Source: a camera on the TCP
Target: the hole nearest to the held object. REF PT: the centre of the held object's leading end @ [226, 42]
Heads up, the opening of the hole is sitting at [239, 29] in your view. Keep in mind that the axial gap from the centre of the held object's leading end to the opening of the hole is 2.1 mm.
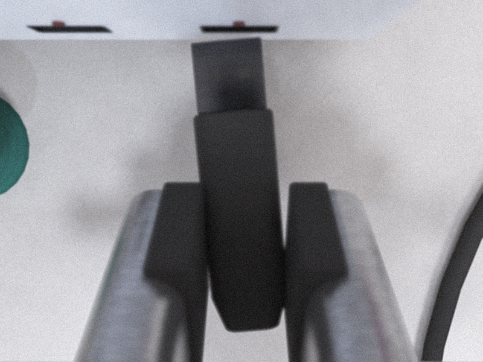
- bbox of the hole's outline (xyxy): [202, 26, 276, 32]
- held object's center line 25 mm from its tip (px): [239, 185]
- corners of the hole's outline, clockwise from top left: [202, 26], [276, 26], [274, 32], [204, 32]
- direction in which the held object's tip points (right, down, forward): [-0.09, -0.99, -0.11]
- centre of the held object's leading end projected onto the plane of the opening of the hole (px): [226, 29]
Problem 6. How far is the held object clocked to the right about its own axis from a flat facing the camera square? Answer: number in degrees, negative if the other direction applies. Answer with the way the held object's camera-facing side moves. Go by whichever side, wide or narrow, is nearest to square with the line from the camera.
-1
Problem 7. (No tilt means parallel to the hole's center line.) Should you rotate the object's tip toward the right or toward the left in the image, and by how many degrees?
Toward the right, 5°
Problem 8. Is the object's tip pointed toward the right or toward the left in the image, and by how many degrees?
Toward the left, 5°
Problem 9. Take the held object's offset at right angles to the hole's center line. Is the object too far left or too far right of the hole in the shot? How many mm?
Left, 2.3 mm
